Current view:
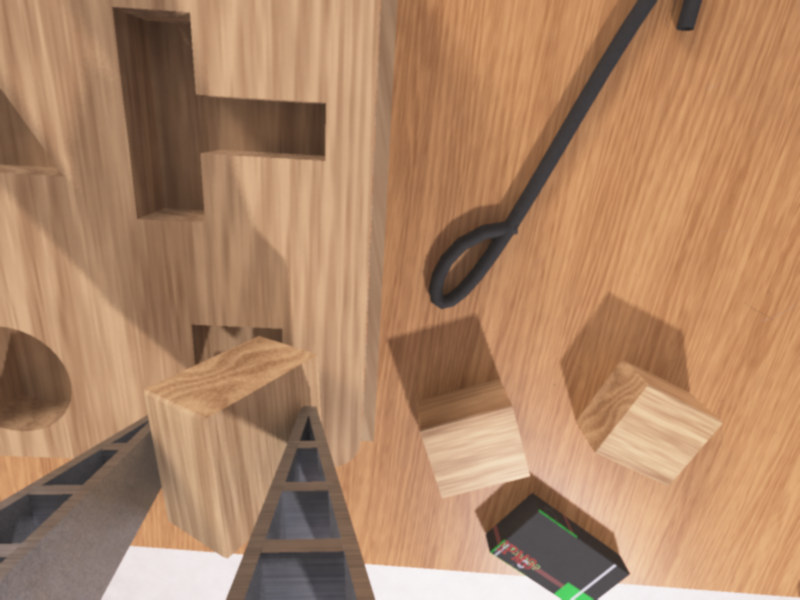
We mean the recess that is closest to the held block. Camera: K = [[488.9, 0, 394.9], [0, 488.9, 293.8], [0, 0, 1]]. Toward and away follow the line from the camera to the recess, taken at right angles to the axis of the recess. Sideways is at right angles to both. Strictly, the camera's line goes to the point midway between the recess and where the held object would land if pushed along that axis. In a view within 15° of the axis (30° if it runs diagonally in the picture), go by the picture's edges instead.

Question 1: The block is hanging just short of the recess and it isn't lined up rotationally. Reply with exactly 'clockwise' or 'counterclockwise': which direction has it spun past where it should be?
counterclockwise

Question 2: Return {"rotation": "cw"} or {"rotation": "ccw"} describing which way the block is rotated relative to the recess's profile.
{"rotation": "ccw"}

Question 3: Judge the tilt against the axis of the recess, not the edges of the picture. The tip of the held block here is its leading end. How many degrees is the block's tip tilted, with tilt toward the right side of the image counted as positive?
30°

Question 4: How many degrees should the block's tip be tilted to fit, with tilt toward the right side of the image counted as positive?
-30°

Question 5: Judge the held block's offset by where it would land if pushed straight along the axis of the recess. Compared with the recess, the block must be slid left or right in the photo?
Left

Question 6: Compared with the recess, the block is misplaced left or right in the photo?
Right

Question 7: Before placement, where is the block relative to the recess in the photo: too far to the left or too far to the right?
It's too far to the right.
